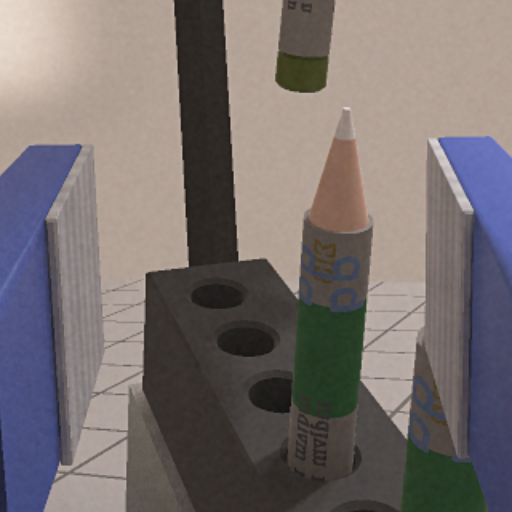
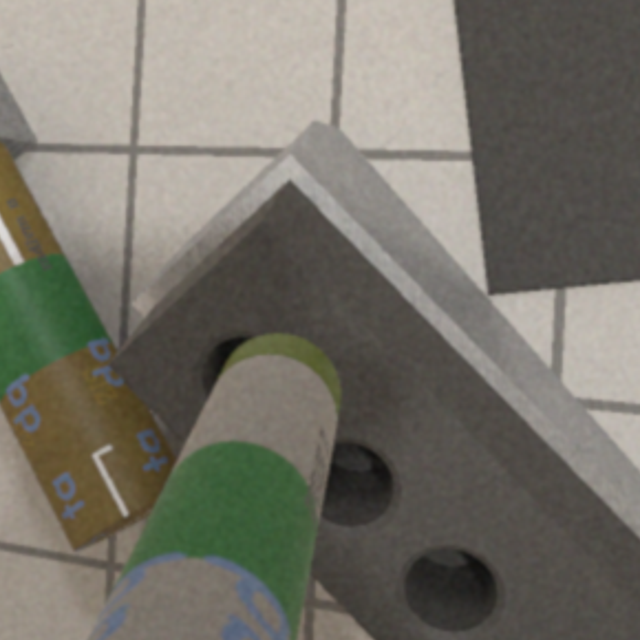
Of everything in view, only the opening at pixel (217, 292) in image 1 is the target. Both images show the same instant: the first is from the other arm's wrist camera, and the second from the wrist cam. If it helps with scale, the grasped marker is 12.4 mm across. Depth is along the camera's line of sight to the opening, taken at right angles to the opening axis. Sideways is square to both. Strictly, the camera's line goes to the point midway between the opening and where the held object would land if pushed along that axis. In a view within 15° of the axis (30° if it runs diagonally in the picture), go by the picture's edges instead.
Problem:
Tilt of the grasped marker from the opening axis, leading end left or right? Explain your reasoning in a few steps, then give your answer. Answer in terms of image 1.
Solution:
Leading end at (300, 86)
10 mm back along its center line: (304, 46)
If it were straight, that would be at (302, 46)
The difference has a component of 1.6 px right
At about 4.19 px/mm, that's 1.6 / 4.19 = 0.4 mm
Its back end leans asin(0.4 / 10) = 2° that way, so its leading end points left
=> left

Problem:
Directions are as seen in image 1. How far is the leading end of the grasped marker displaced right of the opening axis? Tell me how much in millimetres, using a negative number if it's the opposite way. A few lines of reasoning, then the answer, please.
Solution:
Leading end at (300, 86), opening at (217, 292)
Gap along the axis ≈ 49.8 mm
Pushed straight in, it lands at (287, 275)
Its miss has a component of 69.3 px right
Scale that way ≈ 4.05 px/mm
Offset = 69.3 / 4.05 = 17.1 mm
=> +17.1

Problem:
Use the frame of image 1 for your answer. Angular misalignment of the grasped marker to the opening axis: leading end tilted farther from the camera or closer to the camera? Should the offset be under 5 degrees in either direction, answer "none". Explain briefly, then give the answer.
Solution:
Leading end at (300, 86)
10 mm back along its center line: (304, 46)
If it were straight, that would be at (302, 46)
The difference has a component of 0.3 px farther from the camera
At about 1.1 px/mm, that's 0.3 / 1.1 = 0.3 mm
Its back end leans asin(0.3 / 10) = 2° that way, so its leading end points closer to the camera
=> none

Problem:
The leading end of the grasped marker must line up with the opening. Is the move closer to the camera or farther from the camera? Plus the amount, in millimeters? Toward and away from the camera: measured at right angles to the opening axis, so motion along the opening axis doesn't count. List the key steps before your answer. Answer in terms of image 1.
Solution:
Image 1: leading end at (300, 86), opening at (217, 292)
Image 2: leading end at (281, 389), opening at (244, 382)
Let g be the gap along the axis, d the offset away from image 1's camera, and s the offset to the right in image 1
s ≈ 17.1 mm
In image 1 it looks 48.8 mm out along the axis: 0.88 g + 0.47 d - 0.02 s = 48.8
In image 2 it looks -0.9 mm out along the axis: 0.36 g - 0.64 d - 0.68 s = -0.9
Solving: g = 49.8 mm, d = 11.3 mm
=> 11.3 mm closer
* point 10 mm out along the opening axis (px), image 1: (219, 255)
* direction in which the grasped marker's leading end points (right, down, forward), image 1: [-0.09, 0.97, 0.21]
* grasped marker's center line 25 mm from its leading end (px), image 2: (251, 475)
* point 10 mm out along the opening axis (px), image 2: (233, 405)
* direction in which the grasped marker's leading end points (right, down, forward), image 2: [0.22, -0.17, 0.96]
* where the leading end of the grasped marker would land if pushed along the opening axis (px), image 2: (325, 271)
